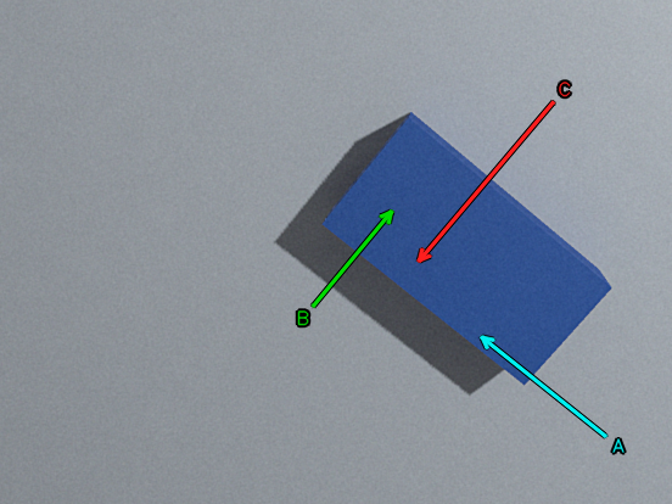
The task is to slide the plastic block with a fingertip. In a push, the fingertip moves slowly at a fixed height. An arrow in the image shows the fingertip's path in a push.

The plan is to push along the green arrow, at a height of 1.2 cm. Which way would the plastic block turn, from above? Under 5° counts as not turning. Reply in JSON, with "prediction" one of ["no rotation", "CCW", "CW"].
{"prediction": "CW"}
